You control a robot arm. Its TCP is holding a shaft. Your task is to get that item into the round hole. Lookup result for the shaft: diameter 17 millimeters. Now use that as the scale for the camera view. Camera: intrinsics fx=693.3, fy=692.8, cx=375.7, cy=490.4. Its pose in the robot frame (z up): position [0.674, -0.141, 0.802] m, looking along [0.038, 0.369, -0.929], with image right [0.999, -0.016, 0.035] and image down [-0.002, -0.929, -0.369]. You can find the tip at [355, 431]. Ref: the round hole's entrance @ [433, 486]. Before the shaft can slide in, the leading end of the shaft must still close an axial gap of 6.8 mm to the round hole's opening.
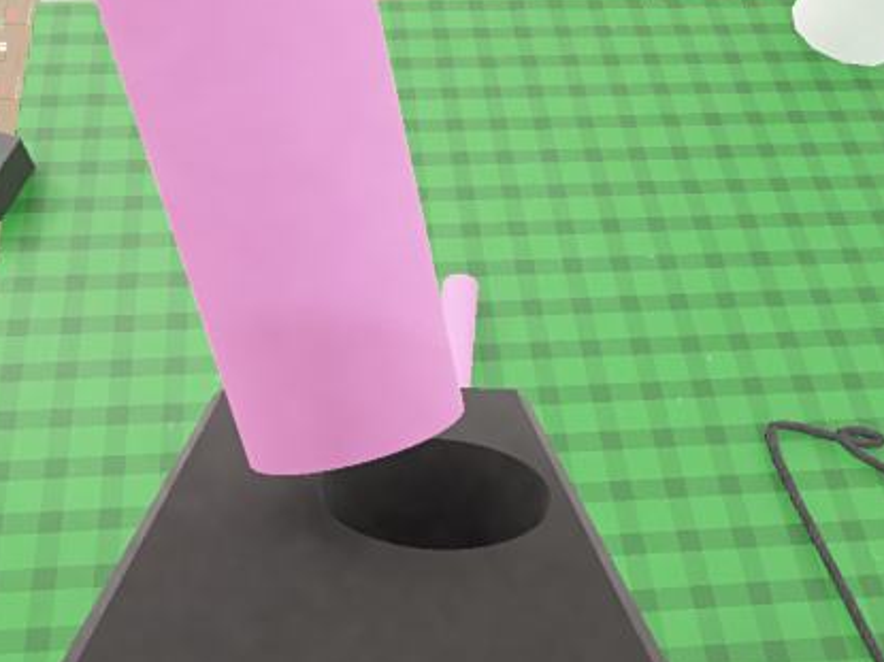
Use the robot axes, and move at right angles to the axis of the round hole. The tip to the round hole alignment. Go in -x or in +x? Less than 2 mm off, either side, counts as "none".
+x

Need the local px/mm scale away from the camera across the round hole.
5.4

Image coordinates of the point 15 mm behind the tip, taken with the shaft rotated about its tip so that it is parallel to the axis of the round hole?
[356, 226]

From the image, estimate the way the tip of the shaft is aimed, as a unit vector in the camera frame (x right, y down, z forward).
[0.25, 0.91, 0.33]

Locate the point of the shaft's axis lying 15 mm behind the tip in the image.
[301, 231]

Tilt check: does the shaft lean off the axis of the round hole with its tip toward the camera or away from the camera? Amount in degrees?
8.2° toward

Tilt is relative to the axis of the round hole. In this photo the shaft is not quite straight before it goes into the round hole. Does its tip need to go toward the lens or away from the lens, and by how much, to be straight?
Away from the lens, 8.2°

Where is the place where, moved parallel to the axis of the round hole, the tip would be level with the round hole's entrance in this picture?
[355, 507]

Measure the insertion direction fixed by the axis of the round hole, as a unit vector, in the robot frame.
[0.00, -0.64, -0.77]

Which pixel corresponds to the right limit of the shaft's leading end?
[463, 406]

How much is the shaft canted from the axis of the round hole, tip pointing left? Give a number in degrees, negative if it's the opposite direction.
-15.6

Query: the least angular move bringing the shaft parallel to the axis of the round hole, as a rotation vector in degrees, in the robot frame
[9, 12, -10]

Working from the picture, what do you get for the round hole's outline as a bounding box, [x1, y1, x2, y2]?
[318, 438, 550, 549]

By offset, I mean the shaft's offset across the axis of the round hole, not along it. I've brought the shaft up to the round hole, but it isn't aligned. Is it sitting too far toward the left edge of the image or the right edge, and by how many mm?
The left edge, 6.5 mm

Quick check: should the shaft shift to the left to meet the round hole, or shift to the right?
It should shift to the right.

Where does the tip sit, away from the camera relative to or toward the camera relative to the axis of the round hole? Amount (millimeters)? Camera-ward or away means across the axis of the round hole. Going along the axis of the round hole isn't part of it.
4.3 mm toward

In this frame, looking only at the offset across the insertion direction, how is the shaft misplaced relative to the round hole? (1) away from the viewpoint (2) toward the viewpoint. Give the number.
2
